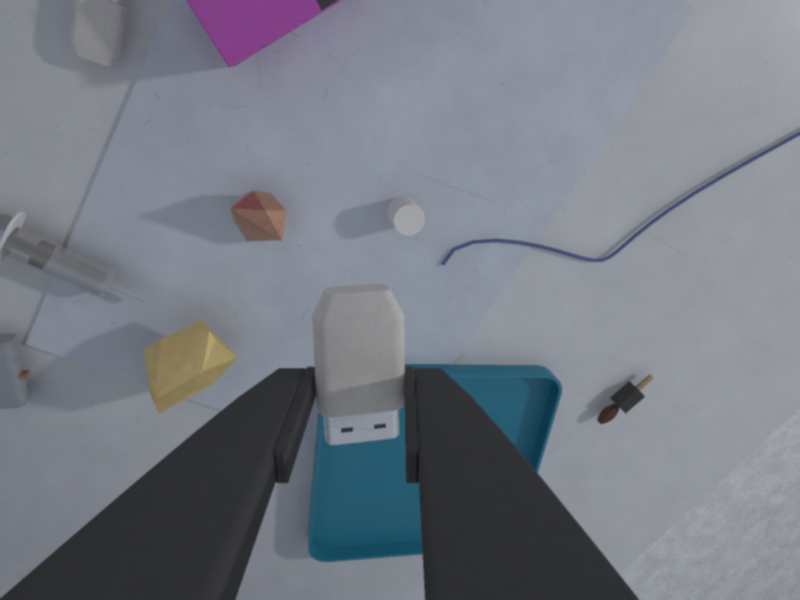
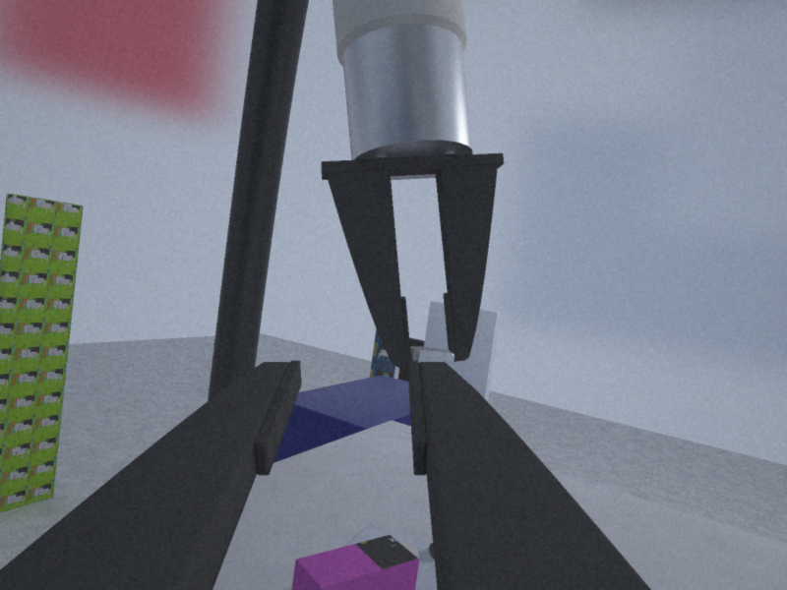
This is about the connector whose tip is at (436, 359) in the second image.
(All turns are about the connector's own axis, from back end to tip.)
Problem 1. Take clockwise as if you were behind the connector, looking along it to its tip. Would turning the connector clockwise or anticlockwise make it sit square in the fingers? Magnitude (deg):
Clockwise, 12°

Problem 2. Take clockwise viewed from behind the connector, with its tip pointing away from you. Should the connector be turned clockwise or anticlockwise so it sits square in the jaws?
Clockwise

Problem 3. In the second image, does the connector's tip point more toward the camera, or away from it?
Toward
